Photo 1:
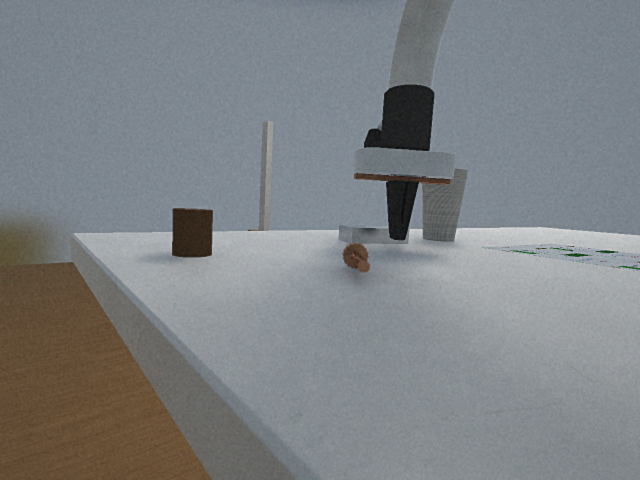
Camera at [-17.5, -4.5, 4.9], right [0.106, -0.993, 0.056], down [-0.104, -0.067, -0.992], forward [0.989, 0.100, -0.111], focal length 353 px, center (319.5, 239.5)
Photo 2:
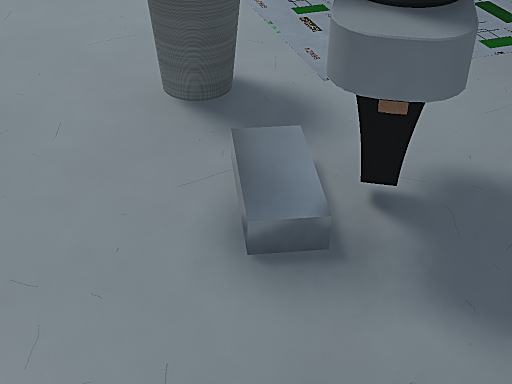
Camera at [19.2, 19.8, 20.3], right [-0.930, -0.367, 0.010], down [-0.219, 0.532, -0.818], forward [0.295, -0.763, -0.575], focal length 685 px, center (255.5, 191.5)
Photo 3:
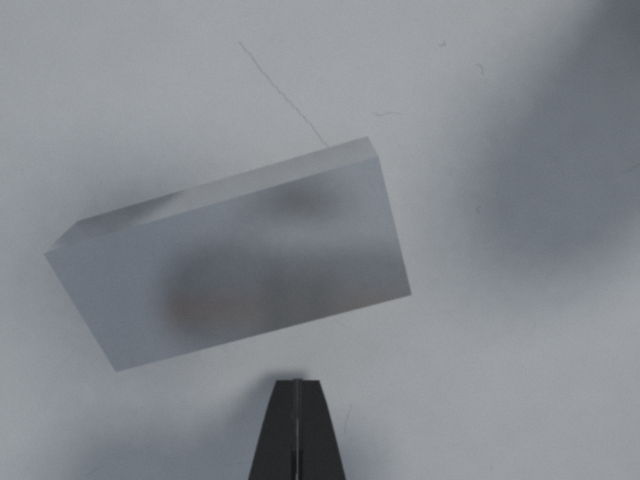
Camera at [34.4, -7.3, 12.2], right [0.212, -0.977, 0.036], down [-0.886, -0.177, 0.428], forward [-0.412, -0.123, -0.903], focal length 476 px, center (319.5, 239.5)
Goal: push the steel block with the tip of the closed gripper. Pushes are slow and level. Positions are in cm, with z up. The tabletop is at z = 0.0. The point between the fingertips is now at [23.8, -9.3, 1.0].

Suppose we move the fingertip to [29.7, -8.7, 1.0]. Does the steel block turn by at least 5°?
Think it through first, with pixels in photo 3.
The push goes from [297, 400] to [317, 227].
In photo 3, it goes mostly up.
The center of mass is at [238, 256].
The push's line passes right of the center of mass.
Pushing up, right of the center of mass, turns it counterclockwise.
Answer: Yes.
